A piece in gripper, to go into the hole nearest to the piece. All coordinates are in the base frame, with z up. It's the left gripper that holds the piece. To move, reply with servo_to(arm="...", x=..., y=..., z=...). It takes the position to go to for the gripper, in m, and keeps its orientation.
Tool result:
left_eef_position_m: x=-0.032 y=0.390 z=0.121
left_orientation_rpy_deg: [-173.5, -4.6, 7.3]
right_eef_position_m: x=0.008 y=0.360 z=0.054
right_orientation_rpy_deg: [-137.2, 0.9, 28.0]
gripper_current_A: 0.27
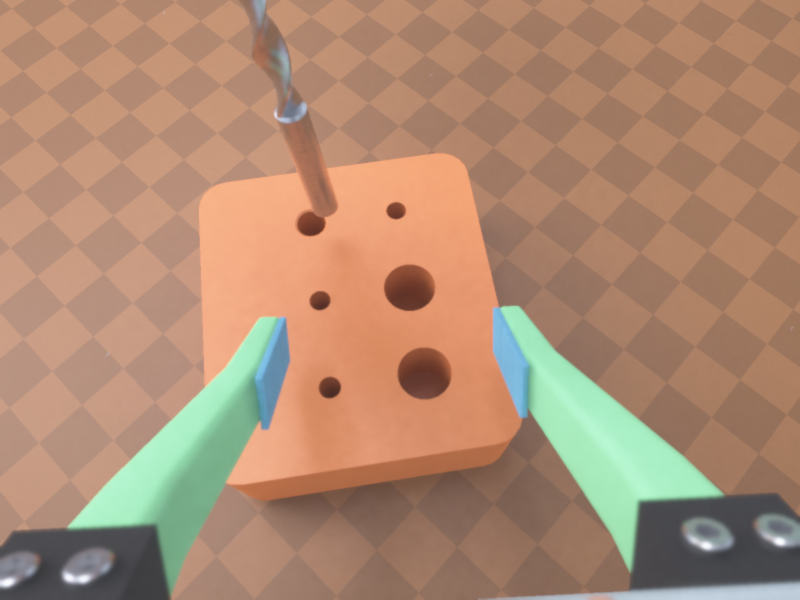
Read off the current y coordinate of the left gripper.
0.390

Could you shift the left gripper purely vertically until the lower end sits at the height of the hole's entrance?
servo_to(arm="left", x=-0.032, y=0.390, z=0.106)

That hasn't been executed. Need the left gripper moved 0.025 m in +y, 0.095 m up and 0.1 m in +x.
servo_to(arm="left", x=0.068, y=0.415, z=0.216)
